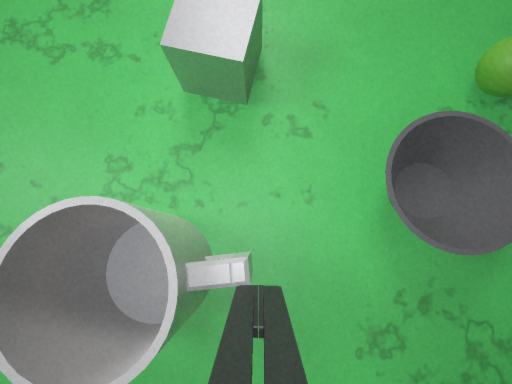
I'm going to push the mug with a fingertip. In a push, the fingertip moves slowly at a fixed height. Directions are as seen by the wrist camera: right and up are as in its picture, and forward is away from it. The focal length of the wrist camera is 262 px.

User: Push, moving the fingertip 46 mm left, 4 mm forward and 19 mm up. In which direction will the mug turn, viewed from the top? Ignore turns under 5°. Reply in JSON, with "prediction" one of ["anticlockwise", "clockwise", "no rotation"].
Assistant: {"prediction": "anticlockwise"}

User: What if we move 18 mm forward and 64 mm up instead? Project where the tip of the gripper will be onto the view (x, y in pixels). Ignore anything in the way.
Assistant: (258, 146)

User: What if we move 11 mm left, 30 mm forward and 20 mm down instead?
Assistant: (236, 306)

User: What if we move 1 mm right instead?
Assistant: (261, 289)

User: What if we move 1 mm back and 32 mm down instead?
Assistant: (258, 367)
